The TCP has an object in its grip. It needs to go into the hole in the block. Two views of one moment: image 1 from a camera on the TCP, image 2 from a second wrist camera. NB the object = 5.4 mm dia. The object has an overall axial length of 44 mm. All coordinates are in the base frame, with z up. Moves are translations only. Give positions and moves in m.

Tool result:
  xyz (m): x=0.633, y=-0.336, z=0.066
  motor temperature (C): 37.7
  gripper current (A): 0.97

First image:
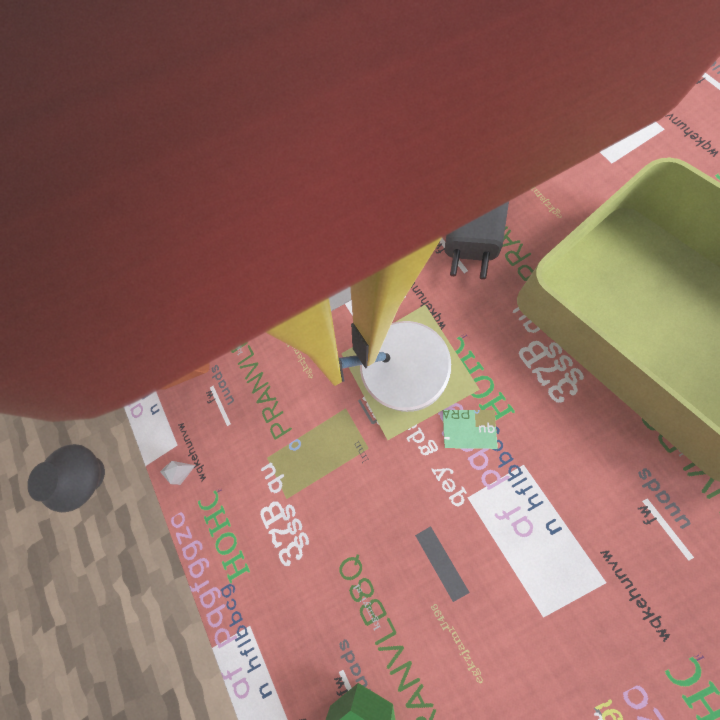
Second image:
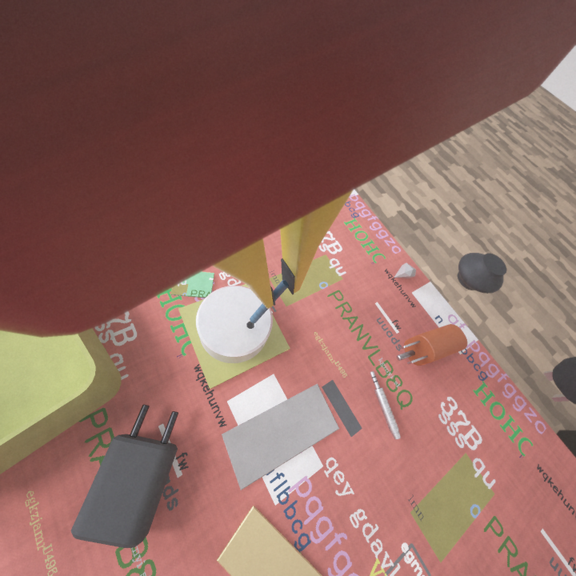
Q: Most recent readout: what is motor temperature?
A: 37.7 C
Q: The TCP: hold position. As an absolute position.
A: x=0.633, y=-0.336, z=0.066
